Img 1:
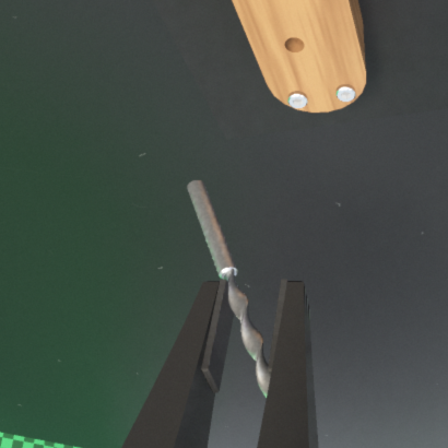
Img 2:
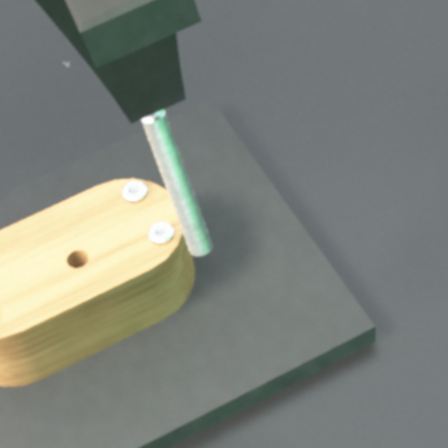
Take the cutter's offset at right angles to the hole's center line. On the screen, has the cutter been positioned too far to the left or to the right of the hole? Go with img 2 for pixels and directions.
It has been positioned too far to the right.

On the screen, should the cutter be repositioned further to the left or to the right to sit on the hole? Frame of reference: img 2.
It should be repositioned further to the left.

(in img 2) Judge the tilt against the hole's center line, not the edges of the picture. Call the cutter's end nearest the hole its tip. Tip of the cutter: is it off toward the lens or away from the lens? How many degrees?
Toward the lens, 19°

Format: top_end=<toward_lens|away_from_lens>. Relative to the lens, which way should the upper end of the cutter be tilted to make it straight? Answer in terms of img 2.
top_end=toward_lens

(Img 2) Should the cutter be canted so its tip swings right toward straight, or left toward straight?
Left

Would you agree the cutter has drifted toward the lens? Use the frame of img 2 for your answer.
Yes
